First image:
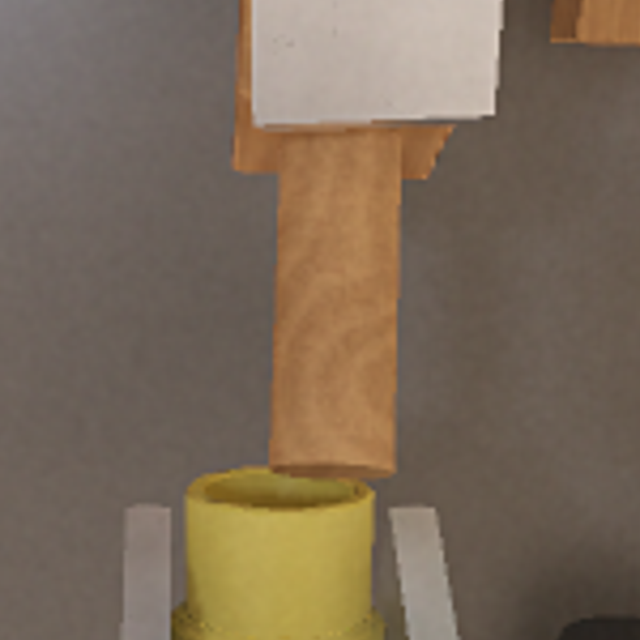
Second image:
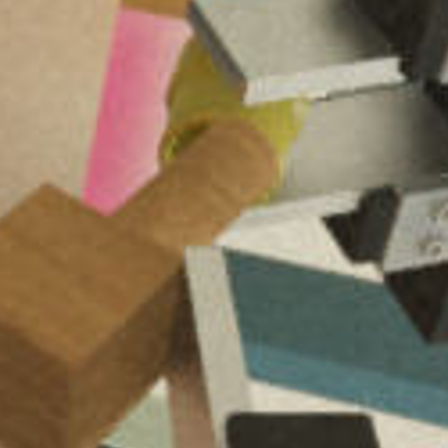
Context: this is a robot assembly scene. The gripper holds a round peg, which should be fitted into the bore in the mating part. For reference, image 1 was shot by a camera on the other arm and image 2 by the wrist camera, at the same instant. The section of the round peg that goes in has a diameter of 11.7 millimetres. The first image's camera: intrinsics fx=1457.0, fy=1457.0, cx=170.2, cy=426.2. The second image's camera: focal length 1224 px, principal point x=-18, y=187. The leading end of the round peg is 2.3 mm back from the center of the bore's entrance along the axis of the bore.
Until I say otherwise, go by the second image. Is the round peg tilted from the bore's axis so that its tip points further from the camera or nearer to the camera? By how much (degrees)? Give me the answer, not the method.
2 degrees further
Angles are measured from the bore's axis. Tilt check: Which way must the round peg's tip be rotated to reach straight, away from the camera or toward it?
The tip must be rotated 2° toward the camera.
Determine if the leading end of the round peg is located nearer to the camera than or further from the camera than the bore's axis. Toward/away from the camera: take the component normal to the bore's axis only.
nearer
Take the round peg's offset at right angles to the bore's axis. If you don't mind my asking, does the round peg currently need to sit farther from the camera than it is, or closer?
farther
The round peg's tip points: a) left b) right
b
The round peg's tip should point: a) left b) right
a
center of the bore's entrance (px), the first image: x=279, y=487
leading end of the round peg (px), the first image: x=330, y=472
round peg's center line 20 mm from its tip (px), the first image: x=337, y=265
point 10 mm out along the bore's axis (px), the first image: x=280, y=385
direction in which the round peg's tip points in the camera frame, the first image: [-0.05, 0.99, -0.16]
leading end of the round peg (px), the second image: x=241, y=155
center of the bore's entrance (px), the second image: x=218, y=165
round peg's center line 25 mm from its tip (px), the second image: x=141, y=247
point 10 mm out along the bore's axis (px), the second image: x=205, y=210
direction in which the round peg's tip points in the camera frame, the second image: [0.64, -0.48, 0.60]
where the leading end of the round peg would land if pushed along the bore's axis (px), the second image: x=244, y=145
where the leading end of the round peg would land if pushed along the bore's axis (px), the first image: x=330, y=495
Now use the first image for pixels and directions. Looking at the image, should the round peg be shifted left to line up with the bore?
Yes
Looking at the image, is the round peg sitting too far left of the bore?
No
